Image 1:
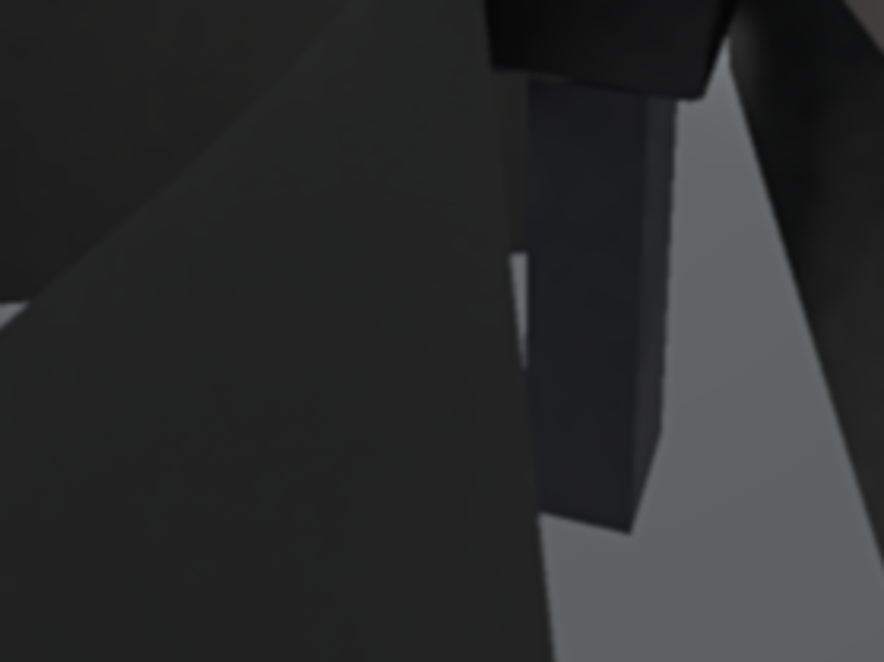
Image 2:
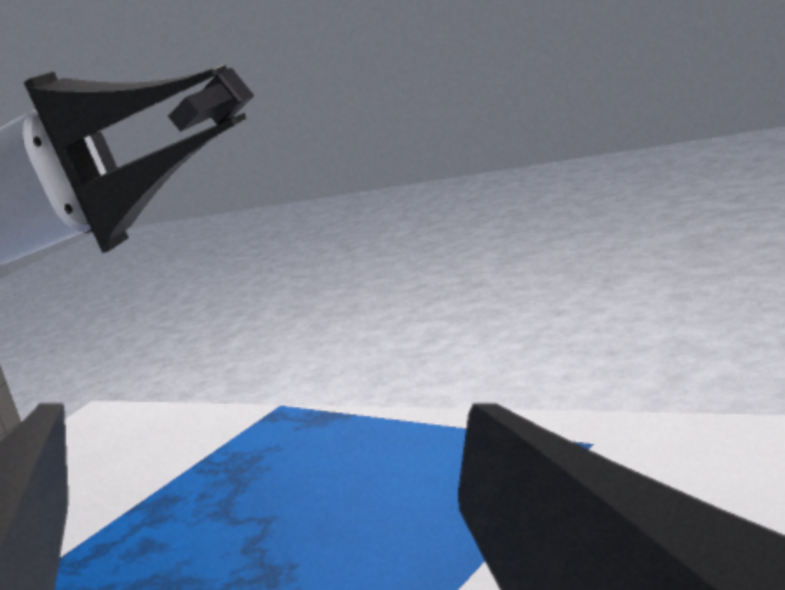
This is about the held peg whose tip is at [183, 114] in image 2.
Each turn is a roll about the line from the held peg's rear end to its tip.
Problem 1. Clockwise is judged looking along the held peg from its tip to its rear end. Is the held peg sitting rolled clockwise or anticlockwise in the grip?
Anticlockwise
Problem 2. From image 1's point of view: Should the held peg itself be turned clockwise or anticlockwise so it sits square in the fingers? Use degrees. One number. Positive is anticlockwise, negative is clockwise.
19
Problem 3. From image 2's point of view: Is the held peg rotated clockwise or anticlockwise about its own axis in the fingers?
Anticlockwise
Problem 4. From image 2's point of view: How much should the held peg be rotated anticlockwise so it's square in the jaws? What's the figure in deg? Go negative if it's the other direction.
-19
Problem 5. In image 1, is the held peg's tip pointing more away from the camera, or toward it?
Away
